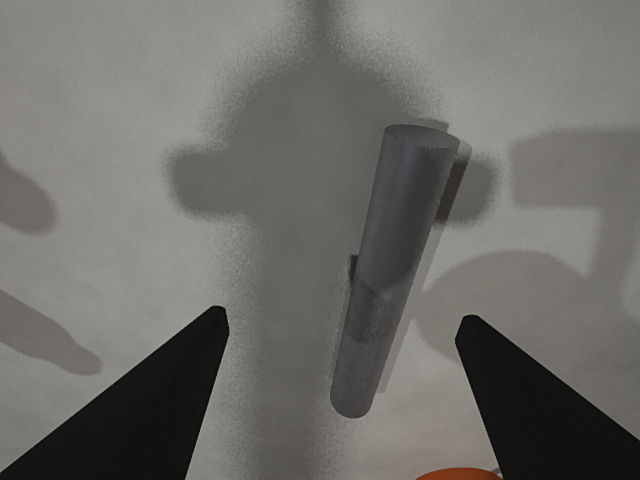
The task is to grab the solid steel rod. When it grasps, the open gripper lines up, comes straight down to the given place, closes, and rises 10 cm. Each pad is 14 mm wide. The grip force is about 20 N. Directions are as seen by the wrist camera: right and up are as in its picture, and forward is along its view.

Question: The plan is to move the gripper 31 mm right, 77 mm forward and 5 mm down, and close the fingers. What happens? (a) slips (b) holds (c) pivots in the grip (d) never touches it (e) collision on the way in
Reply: b

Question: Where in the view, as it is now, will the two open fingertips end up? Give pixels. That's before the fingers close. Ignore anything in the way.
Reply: (326, 295) and (458, 300)

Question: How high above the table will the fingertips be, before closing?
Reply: 11 mm

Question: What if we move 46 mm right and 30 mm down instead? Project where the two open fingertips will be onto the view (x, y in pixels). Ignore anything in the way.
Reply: (378, 420) and (610, 428)

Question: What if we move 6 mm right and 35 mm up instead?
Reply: (245, 204) and (476, 211)

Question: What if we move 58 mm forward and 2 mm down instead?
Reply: (260, 296) and (408, 301)

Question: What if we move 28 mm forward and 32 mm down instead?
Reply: (248, 386) and (429, 393)
